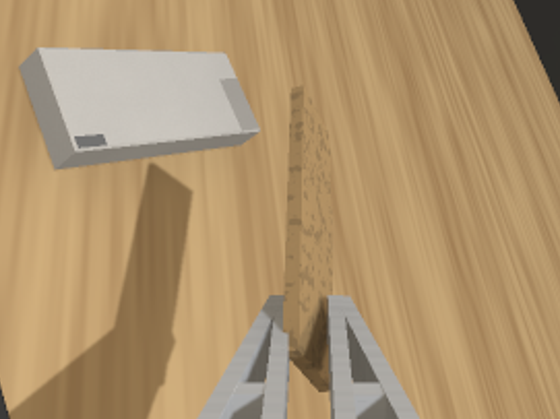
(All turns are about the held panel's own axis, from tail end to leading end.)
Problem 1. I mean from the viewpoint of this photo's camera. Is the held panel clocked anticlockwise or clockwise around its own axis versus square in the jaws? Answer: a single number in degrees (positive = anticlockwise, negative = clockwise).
20
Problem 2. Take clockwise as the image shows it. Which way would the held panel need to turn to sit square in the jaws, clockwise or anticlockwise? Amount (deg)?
clockwise, 20°
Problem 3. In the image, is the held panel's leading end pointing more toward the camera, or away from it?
away
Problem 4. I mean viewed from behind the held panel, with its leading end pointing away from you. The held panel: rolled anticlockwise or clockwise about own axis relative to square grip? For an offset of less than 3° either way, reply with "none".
anticlockwise
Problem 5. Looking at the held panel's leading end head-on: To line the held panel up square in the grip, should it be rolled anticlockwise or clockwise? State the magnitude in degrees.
anticlockwise, 20°
